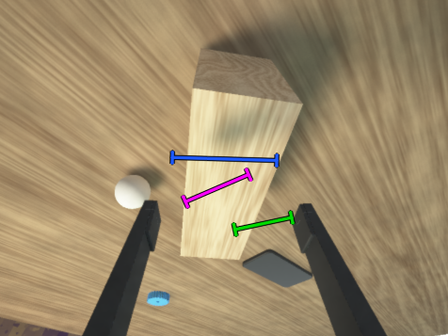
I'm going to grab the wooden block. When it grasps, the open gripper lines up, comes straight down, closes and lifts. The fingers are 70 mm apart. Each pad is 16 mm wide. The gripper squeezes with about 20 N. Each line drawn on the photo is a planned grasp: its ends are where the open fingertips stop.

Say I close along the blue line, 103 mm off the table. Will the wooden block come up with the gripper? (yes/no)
no
